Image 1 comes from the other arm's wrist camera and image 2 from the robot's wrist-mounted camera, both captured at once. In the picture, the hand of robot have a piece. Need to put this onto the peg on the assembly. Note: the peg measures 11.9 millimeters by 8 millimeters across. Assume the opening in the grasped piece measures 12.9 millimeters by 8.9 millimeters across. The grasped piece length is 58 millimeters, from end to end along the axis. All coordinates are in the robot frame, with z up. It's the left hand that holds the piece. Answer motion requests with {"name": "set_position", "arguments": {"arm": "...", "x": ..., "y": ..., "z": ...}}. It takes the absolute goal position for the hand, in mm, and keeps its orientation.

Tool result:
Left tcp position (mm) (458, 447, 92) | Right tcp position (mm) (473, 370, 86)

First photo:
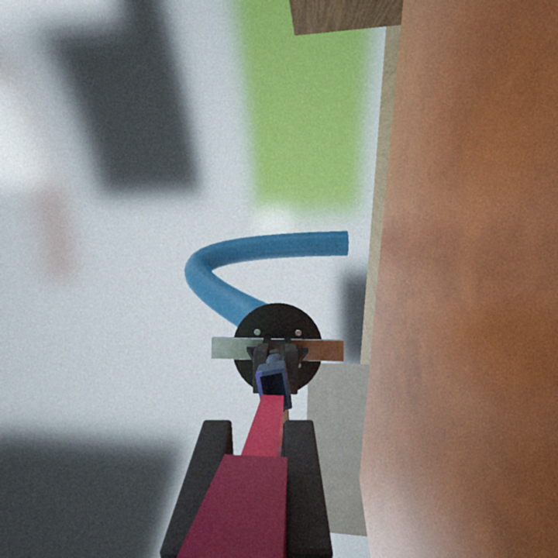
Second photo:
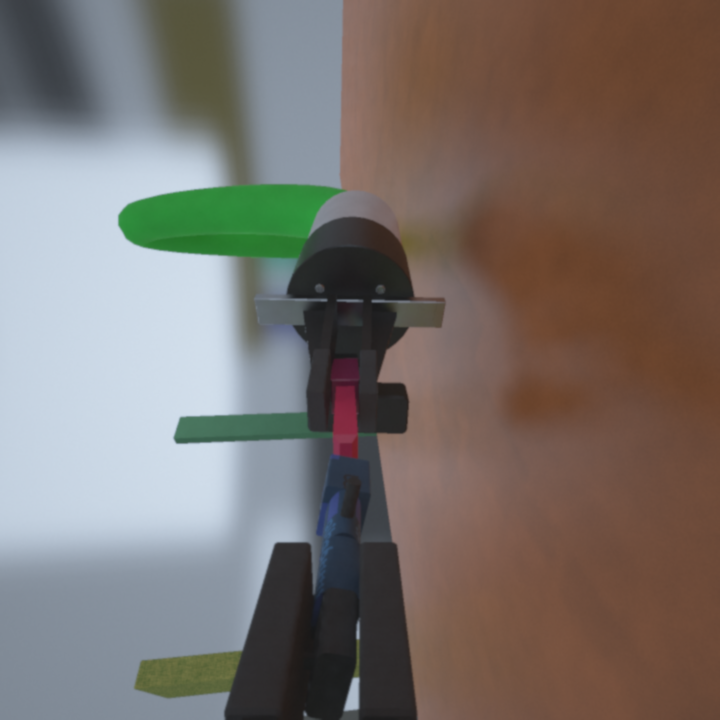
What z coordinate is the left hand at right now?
92 mm
